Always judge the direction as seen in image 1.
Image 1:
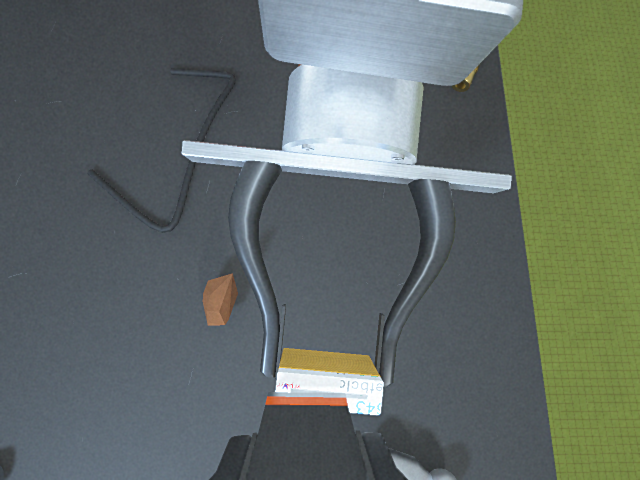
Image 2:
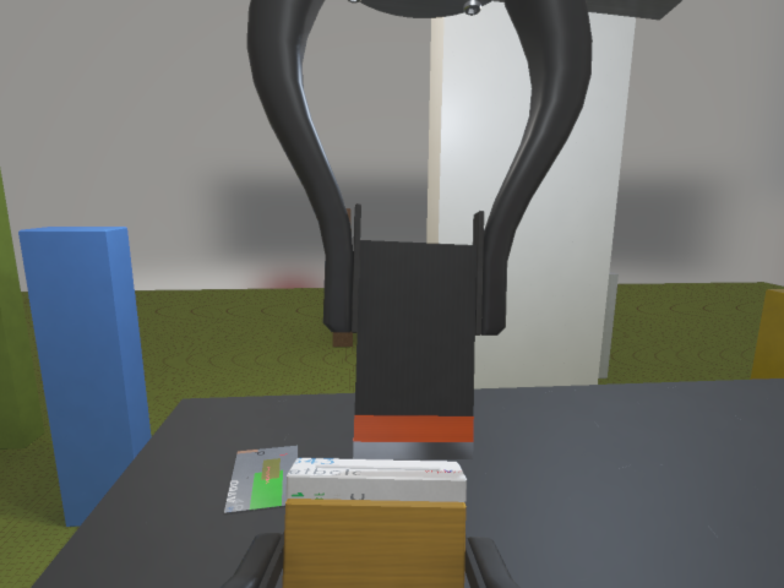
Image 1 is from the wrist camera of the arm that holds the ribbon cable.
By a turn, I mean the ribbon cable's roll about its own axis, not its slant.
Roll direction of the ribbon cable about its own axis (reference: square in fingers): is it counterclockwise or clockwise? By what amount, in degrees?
Clockwise, 2°
